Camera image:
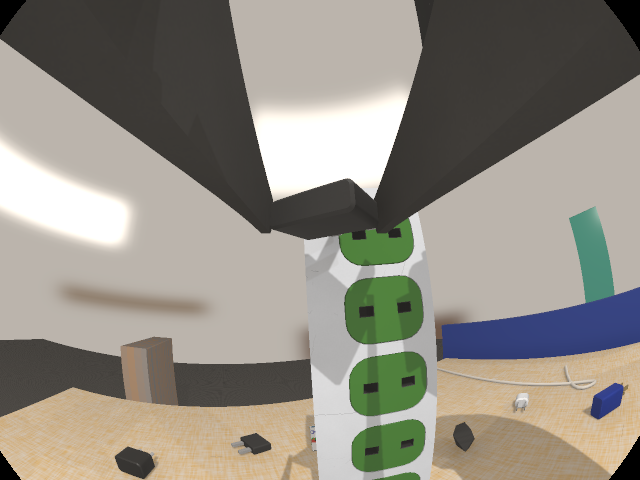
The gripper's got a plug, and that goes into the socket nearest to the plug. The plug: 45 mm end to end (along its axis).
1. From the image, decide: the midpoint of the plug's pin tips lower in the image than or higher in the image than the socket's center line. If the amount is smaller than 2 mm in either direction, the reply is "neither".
neither
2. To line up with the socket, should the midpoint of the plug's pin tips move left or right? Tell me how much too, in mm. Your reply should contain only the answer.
15 mm right
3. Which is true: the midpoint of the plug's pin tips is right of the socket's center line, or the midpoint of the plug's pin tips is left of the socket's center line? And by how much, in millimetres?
15 mm left
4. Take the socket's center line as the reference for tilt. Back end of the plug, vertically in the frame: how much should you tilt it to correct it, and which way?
5°, up
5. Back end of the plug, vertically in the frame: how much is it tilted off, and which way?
5°, down
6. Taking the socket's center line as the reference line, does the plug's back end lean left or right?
Left
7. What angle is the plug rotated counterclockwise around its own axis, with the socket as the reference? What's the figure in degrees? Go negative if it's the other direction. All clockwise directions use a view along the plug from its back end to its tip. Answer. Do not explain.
-3
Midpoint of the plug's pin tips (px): [354, 229]
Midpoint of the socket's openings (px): [377, 233]
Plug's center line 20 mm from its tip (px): [337, 220]
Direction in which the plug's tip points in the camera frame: [0.56, 0.16, 0.81]
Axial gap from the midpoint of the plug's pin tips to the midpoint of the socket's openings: 8 mm
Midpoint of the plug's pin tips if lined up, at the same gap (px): [380, 229]
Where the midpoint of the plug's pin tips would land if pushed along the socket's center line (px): [352, 234]
